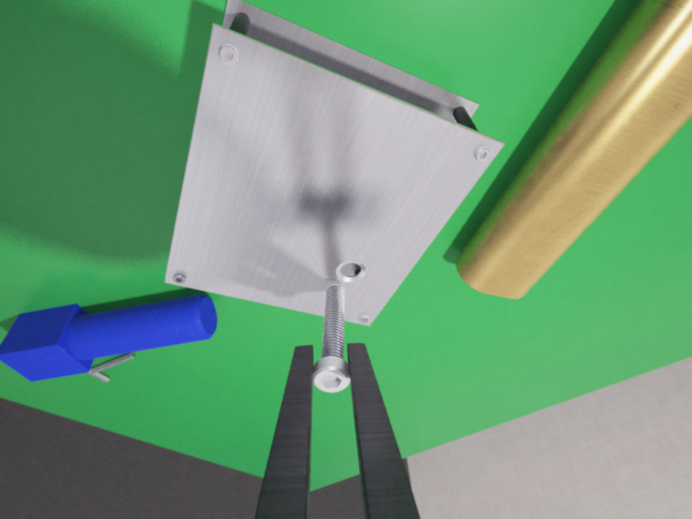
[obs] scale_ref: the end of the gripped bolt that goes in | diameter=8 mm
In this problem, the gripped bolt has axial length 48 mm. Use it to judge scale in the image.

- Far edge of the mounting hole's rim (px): (351,278)
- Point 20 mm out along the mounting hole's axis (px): (354,309)
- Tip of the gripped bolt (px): (335,291)
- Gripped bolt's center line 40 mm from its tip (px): (332,362)
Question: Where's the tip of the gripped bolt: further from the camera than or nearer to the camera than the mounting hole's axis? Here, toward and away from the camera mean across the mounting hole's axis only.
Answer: Further
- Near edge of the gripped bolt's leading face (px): (335,284)
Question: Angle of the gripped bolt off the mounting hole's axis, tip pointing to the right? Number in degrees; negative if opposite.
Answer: 3
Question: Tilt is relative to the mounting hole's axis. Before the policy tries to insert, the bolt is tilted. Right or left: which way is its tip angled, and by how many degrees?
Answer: Right, 3 degrees
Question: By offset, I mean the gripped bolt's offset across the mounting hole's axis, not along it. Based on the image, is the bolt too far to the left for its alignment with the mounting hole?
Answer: Yes
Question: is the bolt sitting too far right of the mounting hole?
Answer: no
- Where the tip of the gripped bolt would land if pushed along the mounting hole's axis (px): (335,283)
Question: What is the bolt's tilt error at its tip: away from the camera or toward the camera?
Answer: The tip is off by 11° away from the camera.
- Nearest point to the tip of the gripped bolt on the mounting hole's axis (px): (351,279)
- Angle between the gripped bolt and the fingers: 15°
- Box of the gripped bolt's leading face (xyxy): [326, 284, 344, 298]
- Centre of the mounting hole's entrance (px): (350,271)
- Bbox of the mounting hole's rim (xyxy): [340, 264, 361, 279]
